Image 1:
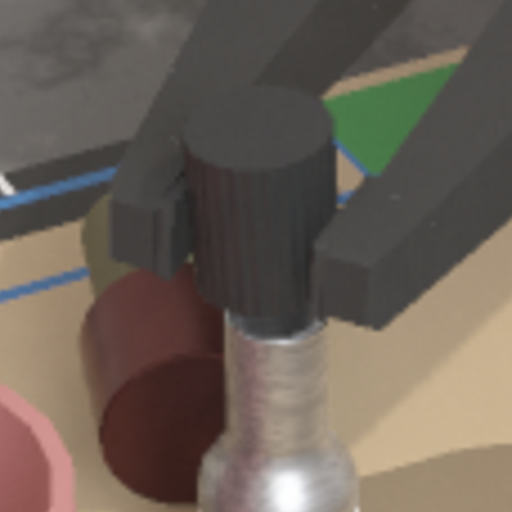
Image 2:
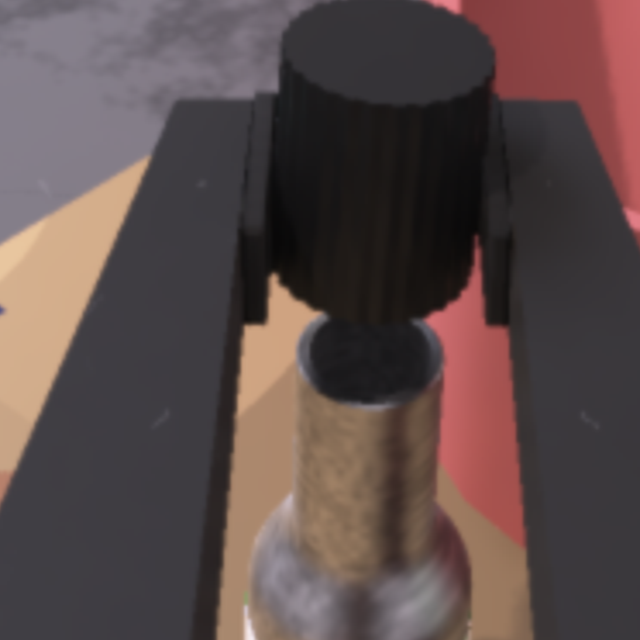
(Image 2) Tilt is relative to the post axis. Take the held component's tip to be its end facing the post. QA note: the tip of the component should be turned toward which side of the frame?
Right
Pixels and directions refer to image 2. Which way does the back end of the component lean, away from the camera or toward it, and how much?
Away from the camera, 3 degrees.
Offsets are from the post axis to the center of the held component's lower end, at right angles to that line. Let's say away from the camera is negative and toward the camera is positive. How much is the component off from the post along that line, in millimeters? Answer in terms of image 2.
-3.1 mm
